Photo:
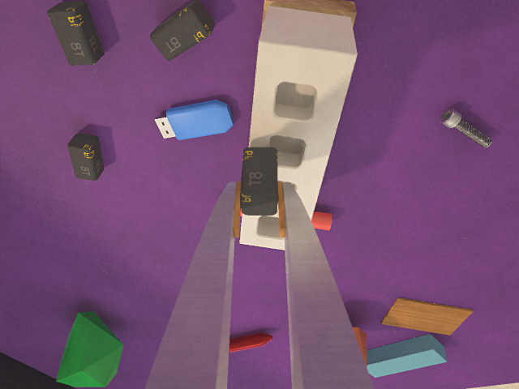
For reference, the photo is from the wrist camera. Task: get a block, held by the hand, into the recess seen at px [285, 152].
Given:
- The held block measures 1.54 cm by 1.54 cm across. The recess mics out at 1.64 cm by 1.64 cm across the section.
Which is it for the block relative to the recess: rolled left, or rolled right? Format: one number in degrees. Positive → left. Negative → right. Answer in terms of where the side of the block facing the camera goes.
6
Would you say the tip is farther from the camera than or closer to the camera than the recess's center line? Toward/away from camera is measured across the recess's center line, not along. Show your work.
Tip at [260, 158], recess at [285, 152]
Gap along the axis ≈ 1.8 mm
Pushed straight in, it lands at [261, 155]
Its miss has a component of 6.1 px farther from the camera
Scale that way ≈ 1.74 px/mm
Offset = 6.1 / 1.74 = 3.5 mm
Answer: farther
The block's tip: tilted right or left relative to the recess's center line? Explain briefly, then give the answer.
Tip at [260, 158]
20 mm back along its center line: [259, 192]
If it were straight, that would be at [255, 186]
The difference has a component of 4.4 px right
At about 2.35 px/mm, that's 4.4 / 2.35 = 1.9 mm
Its tail end leans asin(1.9 / 20) = 5° that way, so its tip points left
Answer: left
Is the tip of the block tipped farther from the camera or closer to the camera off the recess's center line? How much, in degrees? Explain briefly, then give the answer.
If it were straight, the block would be seen about 38° from end-on
It's seen about 47° from end-on
Its tail end leans 47 - 38 = 9° farther from the camera, so its tip points closer to the camera
Answer: closer, 9°
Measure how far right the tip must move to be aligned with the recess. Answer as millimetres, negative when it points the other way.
11.2
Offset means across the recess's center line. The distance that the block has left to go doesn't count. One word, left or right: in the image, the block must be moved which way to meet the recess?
right
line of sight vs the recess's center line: 37°
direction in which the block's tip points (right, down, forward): [0.03, -0.80, 0.60]
